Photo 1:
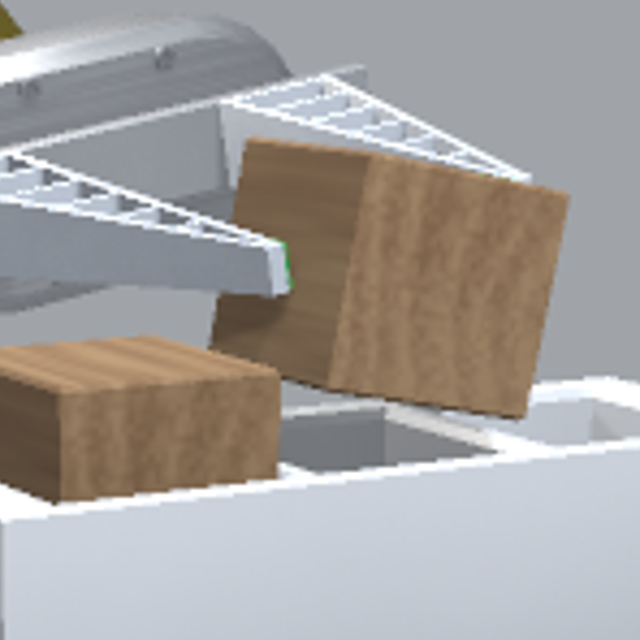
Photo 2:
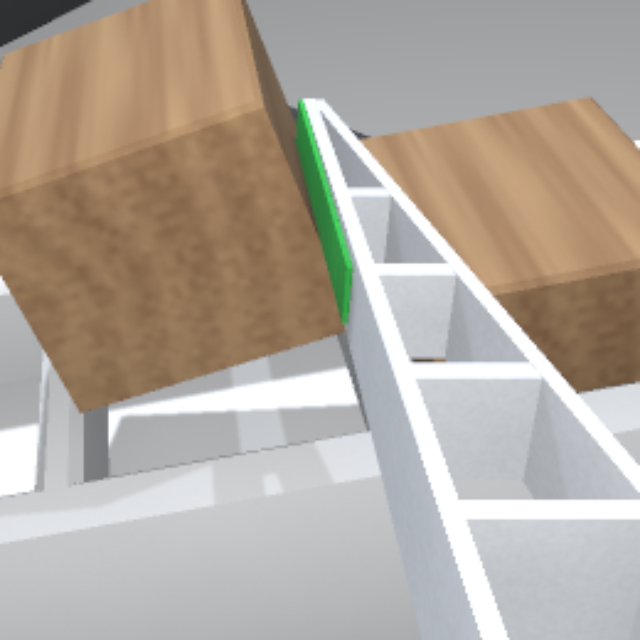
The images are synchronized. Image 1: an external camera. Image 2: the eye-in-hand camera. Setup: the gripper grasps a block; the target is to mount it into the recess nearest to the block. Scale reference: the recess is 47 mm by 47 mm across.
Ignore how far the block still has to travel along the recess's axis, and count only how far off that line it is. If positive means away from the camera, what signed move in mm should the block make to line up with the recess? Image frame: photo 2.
-3.3 mm

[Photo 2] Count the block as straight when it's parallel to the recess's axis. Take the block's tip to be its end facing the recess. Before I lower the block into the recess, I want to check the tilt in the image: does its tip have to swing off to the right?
No

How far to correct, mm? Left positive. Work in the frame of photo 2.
1.0 mm

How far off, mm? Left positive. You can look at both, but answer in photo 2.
-1.0 mm

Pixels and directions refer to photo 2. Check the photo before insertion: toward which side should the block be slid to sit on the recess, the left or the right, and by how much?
The left, 1.0 mm

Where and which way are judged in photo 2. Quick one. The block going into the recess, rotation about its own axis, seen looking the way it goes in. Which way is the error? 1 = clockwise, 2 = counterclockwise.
1

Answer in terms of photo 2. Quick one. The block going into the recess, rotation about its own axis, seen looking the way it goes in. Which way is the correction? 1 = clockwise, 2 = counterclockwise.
2
